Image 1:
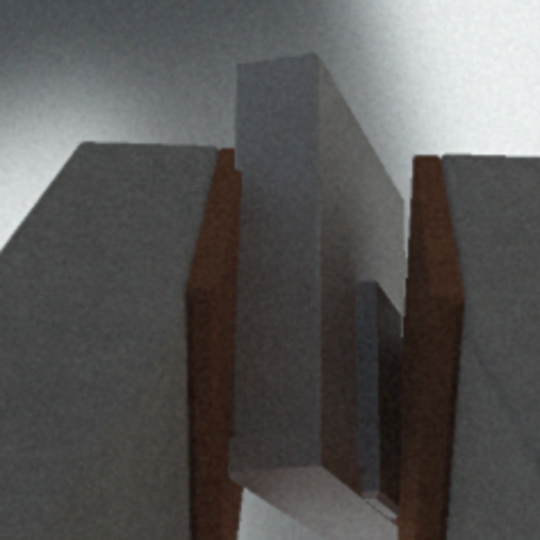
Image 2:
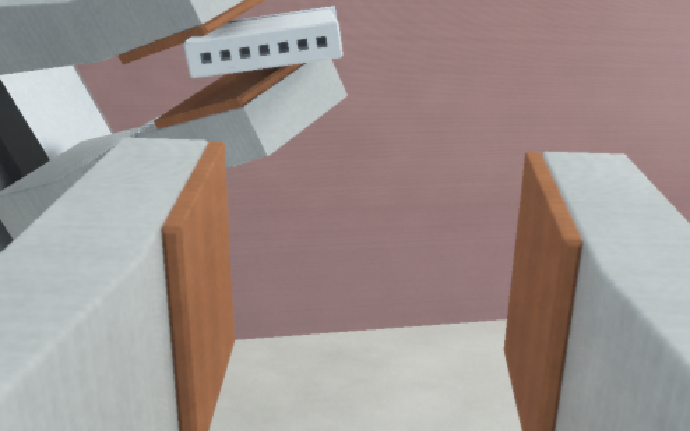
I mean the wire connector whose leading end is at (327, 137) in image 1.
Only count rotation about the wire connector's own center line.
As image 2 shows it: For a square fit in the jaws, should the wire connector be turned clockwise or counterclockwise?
Counterclockwise
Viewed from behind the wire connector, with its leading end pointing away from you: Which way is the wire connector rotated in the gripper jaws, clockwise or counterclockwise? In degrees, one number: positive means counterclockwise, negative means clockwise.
16
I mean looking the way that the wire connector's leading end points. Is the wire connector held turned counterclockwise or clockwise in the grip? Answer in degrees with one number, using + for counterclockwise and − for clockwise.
16
